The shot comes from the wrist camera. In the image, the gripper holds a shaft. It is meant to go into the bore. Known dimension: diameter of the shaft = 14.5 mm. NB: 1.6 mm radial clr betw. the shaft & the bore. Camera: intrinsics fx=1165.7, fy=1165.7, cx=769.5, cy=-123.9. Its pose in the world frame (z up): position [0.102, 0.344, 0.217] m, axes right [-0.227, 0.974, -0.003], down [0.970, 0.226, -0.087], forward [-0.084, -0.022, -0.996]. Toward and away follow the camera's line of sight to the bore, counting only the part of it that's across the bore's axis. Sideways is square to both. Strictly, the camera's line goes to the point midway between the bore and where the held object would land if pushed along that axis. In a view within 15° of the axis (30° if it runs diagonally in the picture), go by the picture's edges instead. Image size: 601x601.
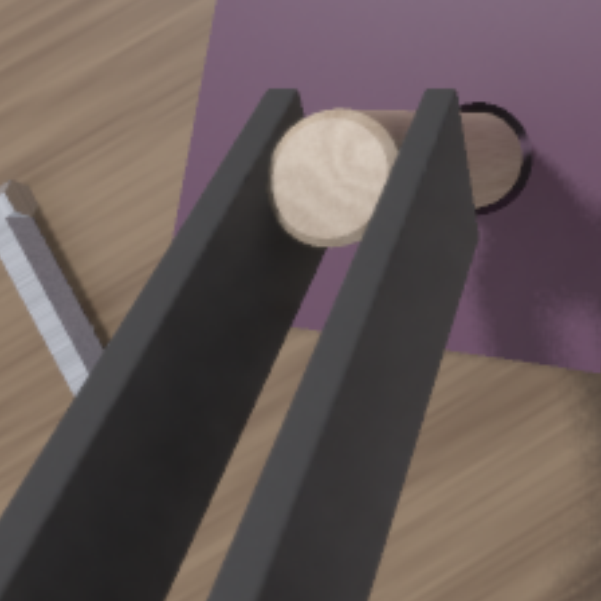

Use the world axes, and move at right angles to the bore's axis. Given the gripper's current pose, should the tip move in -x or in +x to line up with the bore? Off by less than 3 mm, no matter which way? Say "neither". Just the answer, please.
neither
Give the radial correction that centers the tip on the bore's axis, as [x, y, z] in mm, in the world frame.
[0.1, -0.3, 0.0]
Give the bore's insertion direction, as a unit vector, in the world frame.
[0.00, 0.00, -1.00]
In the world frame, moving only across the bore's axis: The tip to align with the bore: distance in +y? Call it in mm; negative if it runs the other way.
-0.3
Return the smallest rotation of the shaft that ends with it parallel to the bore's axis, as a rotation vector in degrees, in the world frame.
[-2, 6, 0]
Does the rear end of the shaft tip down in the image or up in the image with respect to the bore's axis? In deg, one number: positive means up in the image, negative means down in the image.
6
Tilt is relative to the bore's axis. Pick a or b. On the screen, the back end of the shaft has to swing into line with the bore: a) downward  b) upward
a
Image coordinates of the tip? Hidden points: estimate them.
(477, 159)
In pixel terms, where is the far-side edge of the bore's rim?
(428, 187)
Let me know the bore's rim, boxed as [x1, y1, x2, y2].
[421, 102, 532, 215]
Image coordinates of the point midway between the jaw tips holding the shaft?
(378, 163)
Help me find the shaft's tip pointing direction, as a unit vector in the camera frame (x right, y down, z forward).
[0.01, 0.20, 0.98]
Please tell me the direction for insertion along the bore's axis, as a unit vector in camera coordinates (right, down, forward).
[0.00, 0.09, 1.00]
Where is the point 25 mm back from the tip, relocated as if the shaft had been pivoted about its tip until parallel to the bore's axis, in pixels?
(431, 187)
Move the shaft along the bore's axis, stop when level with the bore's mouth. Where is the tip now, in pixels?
(478, 158)
